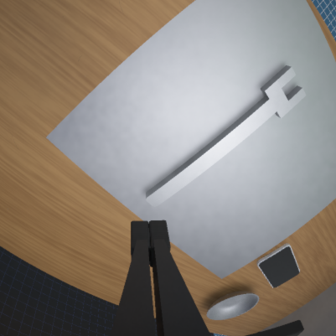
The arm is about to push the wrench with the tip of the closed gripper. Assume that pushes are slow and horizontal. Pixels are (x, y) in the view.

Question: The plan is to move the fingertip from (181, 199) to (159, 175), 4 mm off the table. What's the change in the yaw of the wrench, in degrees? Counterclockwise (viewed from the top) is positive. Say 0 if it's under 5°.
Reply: -15
